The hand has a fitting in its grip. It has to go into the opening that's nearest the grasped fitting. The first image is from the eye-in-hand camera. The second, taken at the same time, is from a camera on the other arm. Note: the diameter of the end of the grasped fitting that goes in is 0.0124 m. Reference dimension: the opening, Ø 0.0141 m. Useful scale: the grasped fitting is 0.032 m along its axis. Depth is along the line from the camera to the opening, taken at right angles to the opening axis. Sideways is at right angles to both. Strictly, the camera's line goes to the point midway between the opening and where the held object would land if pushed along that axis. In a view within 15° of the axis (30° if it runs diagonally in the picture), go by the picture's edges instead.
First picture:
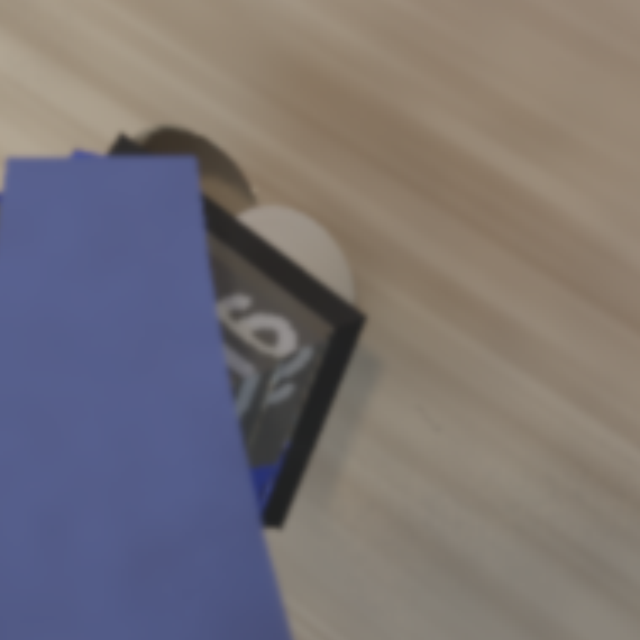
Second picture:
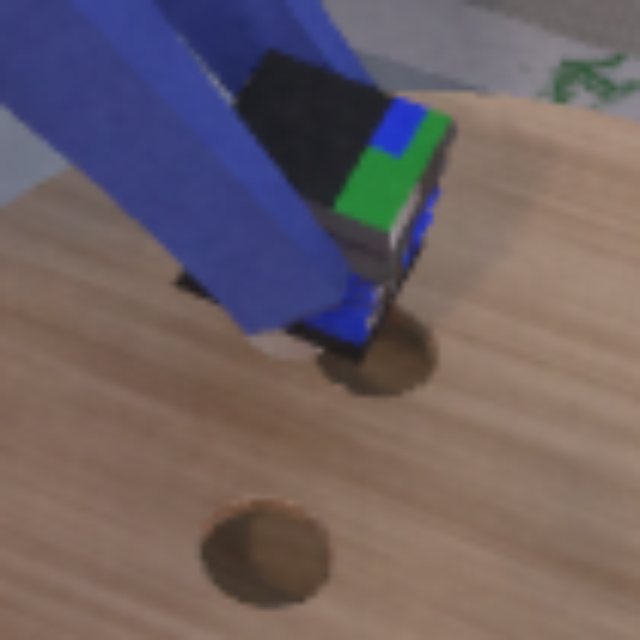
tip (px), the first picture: (290, 283)
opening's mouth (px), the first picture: (186, 215)
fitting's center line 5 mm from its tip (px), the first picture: (249, 304)
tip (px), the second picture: (288, 319)
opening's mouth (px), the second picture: (374, 348)
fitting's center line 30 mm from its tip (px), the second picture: (324, 152)
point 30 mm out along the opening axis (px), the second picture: (406, 166)
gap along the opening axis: 1.0 mm
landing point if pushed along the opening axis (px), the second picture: (287, 324)
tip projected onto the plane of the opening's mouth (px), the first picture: (297, 278)

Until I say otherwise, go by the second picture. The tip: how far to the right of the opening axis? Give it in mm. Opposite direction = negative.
-10.5

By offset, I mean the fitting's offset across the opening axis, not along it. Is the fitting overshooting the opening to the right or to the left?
left

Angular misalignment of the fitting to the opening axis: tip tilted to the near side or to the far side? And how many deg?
far side, 4°

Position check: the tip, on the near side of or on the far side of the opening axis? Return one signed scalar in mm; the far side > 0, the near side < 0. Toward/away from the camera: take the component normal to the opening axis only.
+1.8

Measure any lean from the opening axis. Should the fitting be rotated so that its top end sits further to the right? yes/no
no

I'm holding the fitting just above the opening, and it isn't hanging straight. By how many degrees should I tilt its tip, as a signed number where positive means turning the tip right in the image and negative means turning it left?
3°

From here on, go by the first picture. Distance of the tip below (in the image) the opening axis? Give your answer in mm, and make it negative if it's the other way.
+8.5

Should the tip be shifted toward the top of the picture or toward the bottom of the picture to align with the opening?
up
